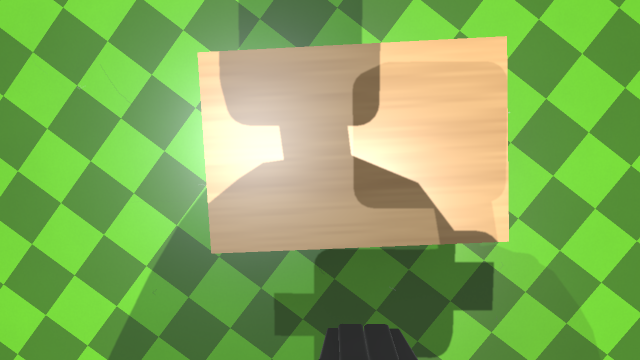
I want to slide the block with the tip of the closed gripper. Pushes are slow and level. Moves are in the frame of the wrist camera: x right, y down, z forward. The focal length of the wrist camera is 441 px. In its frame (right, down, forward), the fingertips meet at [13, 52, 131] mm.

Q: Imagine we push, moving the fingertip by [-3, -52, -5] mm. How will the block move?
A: It slides along with almost no turn.
